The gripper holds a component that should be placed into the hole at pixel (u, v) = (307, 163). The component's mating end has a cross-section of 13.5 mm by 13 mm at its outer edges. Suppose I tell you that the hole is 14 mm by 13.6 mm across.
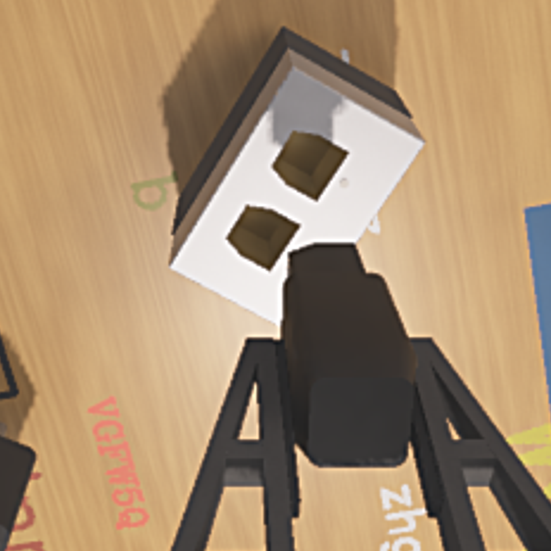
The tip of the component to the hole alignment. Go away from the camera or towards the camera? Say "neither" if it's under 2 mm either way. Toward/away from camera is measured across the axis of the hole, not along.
towards
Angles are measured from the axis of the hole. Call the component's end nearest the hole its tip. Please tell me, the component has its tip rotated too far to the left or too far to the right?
Too far to the left.
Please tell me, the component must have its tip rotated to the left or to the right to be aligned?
To the right.
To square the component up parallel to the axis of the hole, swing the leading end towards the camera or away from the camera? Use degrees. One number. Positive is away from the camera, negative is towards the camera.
2
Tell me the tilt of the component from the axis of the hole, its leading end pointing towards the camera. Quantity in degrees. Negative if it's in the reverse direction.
2
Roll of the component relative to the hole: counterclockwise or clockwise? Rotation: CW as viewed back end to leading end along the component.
counterclockwise
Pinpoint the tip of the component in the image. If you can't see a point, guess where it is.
(319, 272)
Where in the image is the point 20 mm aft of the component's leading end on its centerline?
(334, 327)
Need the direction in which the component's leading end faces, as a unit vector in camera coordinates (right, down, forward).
[0.00, -0.31, 0.95]
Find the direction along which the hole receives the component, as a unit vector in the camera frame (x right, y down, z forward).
[0.04, -0.29, 0.96]
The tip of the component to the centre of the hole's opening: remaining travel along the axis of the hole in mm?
30 mm
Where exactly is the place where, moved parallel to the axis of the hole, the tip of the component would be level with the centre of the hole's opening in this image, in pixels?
(308, 212)
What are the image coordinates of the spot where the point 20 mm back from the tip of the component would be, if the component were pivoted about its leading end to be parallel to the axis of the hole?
(329, 325)
